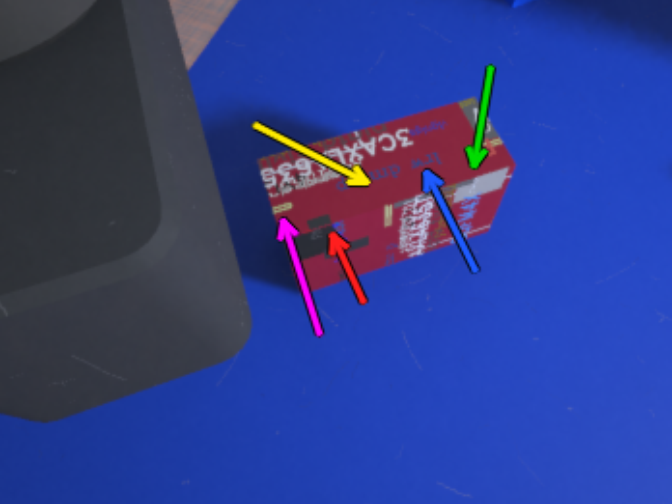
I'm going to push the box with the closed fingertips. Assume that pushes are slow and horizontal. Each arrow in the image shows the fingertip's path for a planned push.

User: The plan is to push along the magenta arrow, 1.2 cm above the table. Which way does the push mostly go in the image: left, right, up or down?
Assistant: up

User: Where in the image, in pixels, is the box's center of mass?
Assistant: [385, 199]

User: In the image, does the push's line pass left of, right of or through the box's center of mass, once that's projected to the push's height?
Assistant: Left of it

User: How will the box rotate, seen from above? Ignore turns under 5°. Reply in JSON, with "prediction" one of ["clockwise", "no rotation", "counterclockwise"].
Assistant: {"prediction": "clockwise"}
